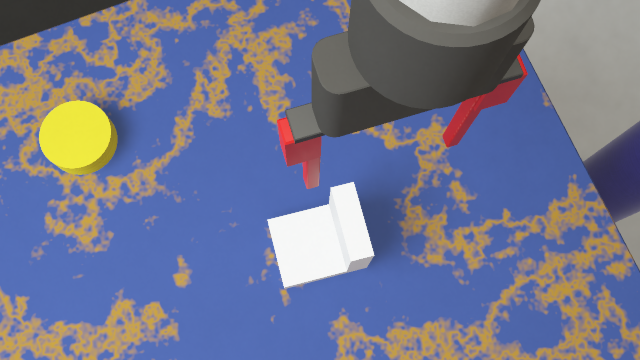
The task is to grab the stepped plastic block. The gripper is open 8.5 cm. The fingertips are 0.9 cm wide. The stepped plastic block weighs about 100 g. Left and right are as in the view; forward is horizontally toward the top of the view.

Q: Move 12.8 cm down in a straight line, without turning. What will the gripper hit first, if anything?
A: Nothing
